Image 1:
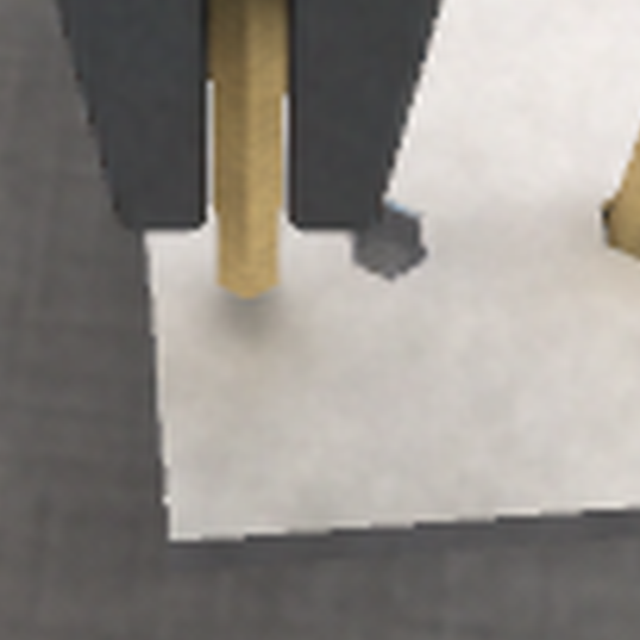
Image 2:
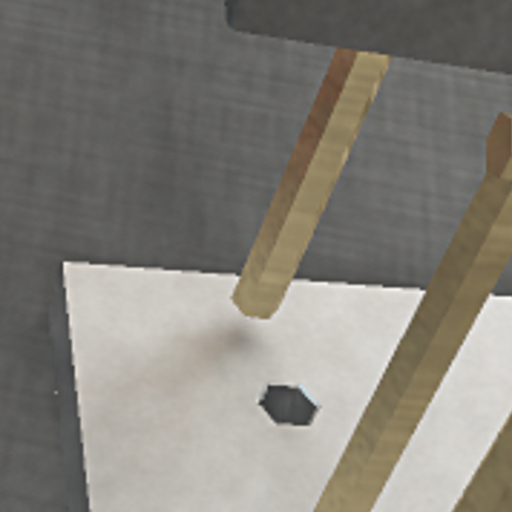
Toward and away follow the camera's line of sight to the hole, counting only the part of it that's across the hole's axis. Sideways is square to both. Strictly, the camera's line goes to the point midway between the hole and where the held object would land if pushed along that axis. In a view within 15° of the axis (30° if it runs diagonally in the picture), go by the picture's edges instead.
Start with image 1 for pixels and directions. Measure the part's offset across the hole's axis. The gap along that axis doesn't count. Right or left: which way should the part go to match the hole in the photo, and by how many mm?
Right, 8.2 mm

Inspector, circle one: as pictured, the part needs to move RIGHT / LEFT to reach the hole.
Right

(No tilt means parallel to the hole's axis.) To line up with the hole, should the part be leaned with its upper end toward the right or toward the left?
Its upper end should be leaned toward the right.

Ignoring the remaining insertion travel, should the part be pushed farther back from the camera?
Yes.
